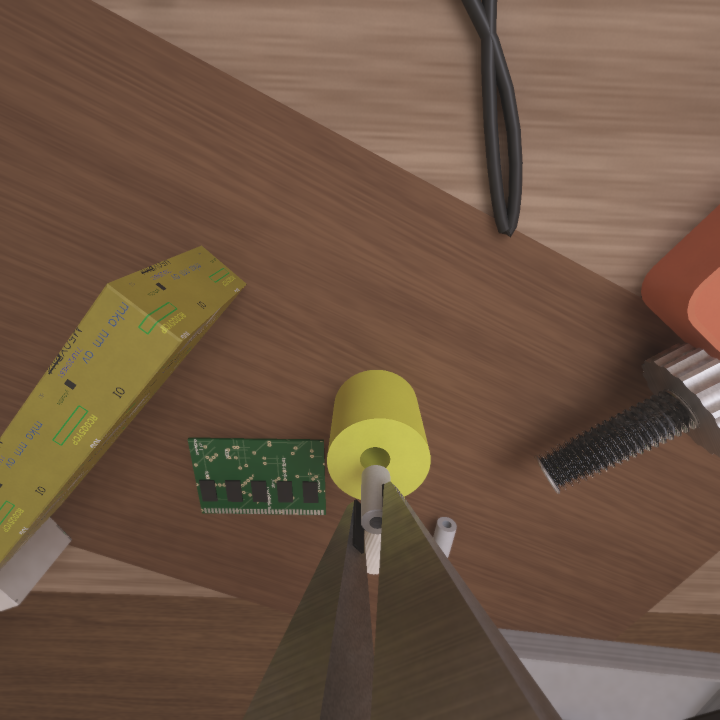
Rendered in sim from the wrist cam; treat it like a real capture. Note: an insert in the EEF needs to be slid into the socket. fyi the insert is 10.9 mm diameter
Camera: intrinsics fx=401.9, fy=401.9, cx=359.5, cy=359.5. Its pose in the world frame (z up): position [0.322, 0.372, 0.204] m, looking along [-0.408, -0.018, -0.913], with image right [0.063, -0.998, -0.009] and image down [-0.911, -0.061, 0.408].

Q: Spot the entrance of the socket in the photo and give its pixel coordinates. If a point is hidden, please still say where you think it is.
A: [375, 459]
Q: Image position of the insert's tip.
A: [375, 476]
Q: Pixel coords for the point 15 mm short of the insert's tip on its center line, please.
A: [376, 506]
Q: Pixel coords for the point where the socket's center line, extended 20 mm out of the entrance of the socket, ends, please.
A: [376, 495]
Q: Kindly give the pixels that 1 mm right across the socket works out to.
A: 2.5
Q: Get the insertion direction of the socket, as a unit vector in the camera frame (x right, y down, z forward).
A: [0.01, -0.41, 0.91]
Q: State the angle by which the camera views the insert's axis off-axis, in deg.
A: 41 degrees
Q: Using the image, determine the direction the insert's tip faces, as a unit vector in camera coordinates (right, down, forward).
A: [0.01, -0.41, 0.91]
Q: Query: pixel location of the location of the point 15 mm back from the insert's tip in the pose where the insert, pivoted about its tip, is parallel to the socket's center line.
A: [376, 505]
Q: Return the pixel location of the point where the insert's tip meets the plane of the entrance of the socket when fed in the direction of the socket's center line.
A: [375, 459]
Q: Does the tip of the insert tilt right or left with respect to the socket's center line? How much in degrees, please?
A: 0 degrees
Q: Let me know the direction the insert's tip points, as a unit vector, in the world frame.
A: [0.00, 0.00, -1.00]
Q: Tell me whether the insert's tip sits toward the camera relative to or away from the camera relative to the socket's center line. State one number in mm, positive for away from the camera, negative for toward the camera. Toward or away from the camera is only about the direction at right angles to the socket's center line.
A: 0
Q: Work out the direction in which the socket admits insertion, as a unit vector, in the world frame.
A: [0.00, 0.00, -1.00]
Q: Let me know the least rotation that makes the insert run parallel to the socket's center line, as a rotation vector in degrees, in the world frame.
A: [0, 0, 0]
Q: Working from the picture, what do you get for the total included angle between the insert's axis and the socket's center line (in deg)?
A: 0 degrees
